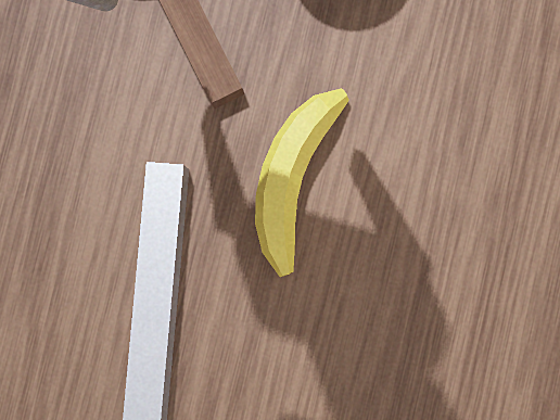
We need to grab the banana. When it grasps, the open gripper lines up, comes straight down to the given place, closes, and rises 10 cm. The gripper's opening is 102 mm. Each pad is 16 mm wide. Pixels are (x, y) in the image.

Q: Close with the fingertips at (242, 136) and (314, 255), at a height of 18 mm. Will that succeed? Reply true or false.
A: false
